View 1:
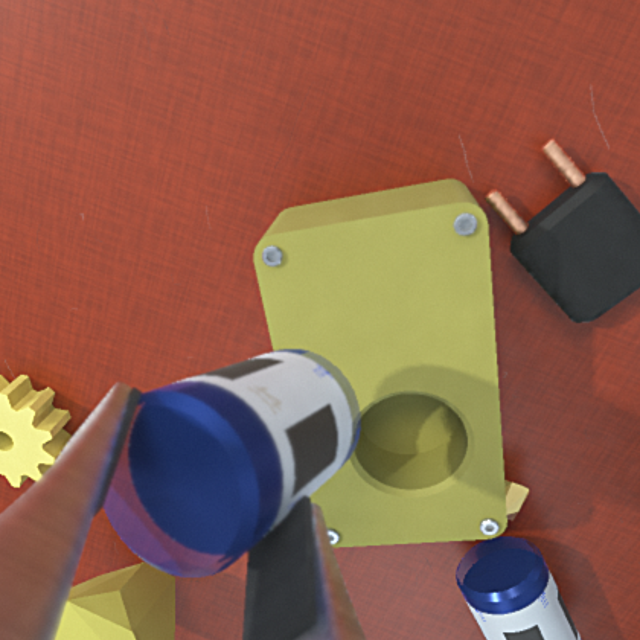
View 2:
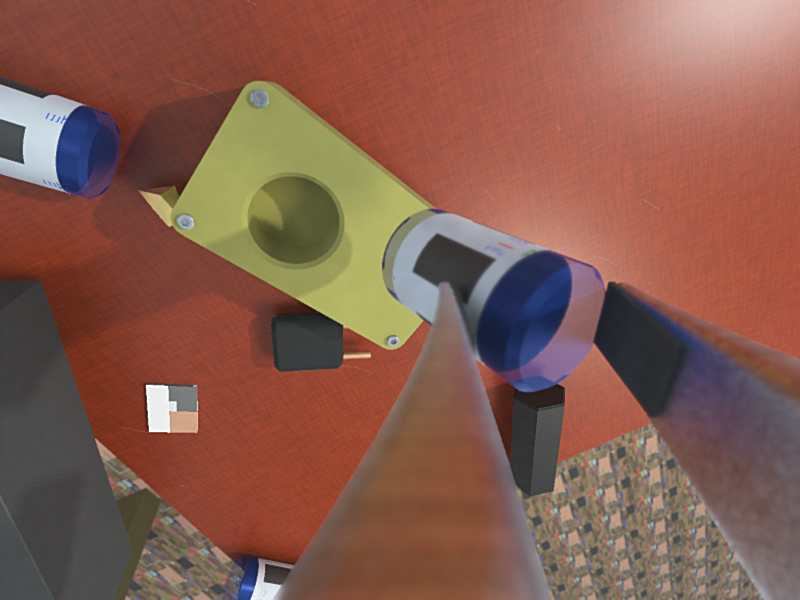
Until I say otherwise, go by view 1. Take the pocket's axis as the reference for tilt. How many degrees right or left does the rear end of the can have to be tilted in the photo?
16.5° right.

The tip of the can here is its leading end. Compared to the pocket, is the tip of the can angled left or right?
Right.

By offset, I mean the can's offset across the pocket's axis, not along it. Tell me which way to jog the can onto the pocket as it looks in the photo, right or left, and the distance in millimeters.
Right, 29.6 millimeters

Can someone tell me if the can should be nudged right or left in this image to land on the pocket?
It should be nudged right.

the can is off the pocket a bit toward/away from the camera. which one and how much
toward, 28.2 mm

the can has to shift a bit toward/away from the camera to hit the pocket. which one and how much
away, 28.2 mm

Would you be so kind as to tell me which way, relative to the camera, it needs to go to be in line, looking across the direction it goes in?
Away from the camera

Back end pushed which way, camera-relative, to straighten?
Away from the camera.

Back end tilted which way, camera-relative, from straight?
Toward the camera.
